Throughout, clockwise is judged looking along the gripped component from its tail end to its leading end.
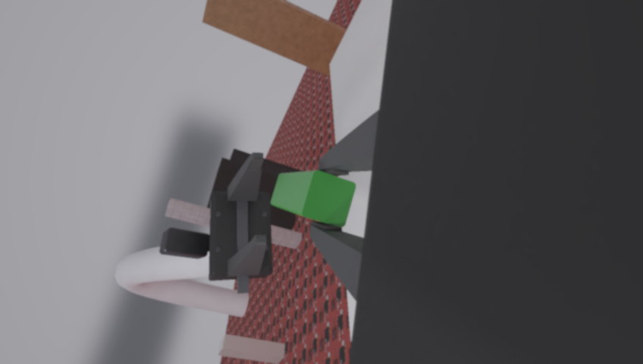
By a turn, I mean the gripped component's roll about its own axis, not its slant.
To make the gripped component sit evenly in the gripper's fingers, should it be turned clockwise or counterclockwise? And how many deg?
Counterclockwise, 9 deg
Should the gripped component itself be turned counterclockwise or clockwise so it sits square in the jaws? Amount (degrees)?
Counterclockwise, 9 deg
